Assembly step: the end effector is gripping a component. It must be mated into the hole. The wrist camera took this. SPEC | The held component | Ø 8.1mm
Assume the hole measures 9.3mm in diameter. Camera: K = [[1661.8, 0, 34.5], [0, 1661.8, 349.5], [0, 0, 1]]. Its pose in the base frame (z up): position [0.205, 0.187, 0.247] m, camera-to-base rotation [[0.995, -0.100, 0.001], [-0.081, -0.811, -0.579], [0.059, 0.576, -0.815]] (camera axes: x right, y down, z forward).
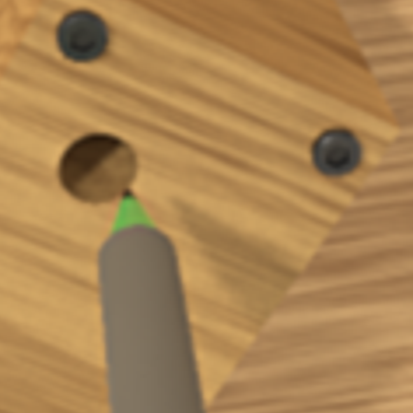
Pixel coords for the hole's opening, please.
(97, 168)
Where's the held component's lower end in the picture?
(128, 191)
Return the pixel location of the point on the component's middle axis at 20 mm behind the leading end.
(139, 276)
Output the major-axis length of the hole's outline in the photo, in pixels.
81
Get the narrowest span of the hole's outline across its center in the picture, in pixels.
70
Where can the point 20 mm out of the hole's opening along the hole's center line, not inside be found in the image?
(114, 261)
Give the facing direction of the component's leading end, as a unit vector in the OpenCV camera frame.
[-0.01, -0.50, 0.87]
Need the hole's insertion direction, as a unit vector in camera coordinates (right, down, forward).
[-0.06, -0.58, 0.82]
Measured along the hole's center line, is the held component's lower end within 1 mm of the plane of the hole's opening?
no
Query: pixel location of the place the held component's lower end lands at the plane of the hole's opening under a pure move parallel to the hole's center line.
(118, 146)
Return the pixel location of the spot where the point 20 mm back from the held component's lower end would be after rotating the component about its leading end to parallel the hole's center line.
(149, 292)
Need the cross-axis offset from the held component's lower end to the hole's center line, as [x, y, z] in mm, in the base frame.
[-2.5, -2.6, 0.0]
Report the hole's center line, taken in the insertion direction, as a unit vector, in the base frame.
[0.00, 0.00, -1.00]
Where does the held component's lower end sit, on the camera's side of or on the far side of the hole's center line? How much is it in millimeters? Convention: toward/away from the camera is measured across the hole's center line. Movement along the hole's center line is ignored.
2.3 mm to the camera's side
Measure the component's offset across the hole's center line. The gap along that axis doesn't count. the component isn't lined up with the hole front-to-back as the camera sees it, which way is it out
forward, toward the camera
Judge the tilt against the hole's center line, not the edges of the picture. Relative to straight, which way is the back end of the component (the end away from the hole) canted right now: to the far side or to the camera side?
Camera side
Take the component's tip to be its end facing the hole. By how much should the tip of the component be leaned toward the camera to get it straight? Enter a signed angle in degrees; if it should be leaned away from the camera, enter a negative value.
6°
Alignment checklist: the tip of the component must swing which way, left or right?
left
